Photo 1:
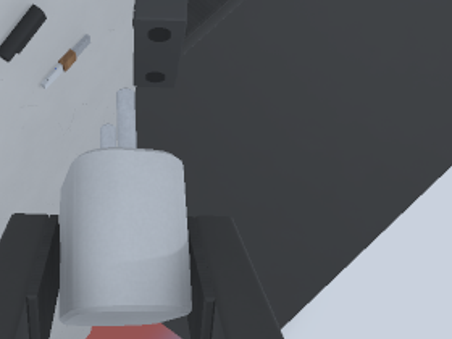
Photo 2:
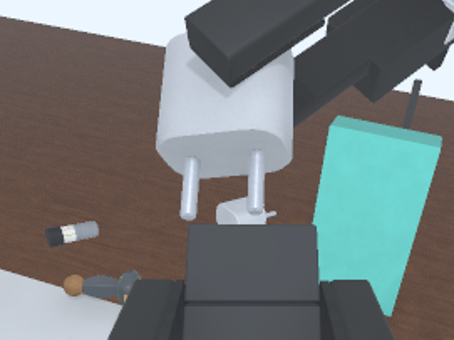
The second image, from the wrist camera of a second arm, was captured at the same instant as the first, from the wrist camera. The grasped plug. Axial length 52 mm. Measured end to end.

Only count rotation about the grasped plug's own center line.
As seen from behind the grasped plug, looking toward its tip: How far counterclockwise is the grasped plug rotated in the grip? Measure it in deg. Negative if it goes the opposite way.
-14
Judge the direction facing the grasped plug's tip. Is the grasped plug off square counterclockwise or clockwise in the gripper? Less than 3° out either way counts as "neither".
counterclockwise
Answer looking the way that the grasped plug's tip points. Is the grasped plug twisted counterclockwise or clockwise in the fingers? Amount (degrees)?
clockwise, 14°
